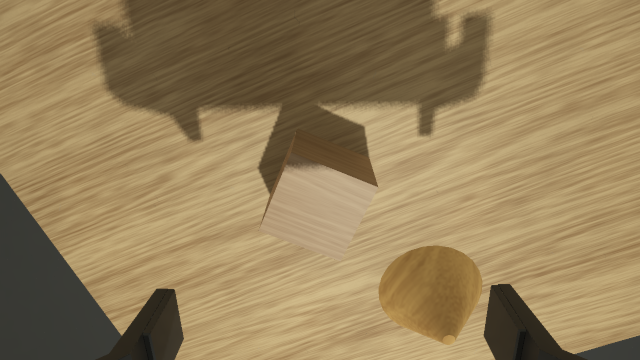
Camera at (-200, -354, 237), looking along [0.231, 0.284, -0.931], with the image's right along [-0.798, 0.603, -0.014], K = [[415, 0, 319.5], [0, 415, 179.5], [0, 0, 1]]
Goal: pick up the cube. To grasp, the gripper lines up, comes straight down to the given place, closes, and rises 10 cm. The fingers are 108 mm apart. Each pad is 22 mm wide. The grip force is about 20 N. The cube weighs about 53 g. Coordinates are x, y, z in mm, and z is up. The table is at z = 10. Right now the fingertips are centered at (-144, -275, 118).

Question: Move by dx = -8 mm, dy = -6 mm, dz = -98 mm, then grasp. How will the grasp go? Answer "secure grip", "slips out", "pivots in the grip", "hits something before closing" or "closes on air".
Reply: secure grip
